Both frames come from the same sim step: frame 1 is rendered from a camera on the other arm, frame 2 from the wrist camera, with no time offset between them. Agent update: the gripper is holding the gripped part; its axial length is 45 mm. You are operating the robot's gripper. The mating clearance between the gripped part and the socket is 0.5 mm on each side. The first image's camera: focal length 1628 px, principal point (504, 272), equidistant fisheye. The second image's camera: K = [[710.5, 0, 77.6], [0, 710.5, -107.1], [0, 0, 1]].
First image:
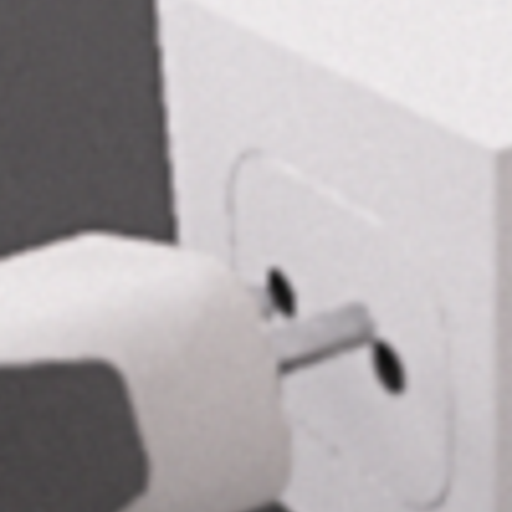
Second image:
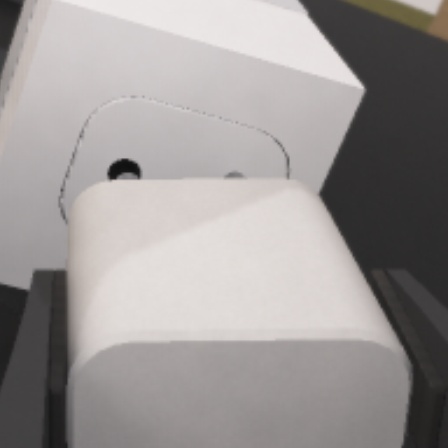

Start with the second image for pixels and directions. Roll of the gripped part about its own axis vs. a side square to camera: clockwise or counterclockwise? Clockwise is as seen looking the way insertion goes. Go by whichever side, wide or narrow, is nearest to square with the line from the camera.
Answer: Clockwise
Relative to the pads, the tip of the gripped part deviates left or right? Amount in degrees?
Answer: 1° left
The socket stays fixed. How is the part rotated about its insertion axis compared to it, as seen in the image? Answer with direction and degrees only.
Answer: counterclockwise 17 degrees
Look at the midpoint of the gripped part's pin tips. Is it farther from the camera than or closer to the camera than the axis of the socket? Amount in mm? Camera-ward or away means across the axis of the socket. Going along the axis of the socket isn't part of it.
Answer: 2.5 mm closer
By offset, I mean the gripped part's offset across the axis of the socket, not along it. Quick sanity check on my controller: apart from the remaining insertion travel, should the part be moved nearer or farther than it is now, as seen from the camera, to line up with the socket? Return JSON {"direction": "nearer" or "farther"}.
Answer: {"direction": "farther"}
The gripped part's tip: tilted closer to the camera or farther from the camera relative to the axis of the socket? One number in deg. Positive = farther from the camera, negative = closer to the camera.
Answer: +1
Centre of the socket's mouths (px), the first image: (332, 329)
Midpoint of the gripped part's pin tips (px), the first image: (313, 310)
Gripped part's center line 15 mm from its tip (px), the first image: (182, 356)
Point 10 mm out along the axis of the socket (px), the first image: (248, 361)
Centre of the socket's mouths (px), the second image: (174, 187)
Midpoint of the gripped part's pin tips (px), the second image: (180, 181)
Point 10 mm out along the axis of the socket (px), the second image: (182, 225)
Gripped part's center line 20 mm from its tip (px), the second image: (201, 262)
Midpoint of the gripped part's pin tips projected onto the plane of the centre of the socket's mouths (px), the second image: (178, 174)
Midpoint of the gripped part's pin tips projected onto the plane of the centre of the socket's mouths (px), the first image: (330, 304)
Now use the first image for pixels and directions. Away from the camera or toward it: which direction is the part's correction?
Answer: Away from the camera.
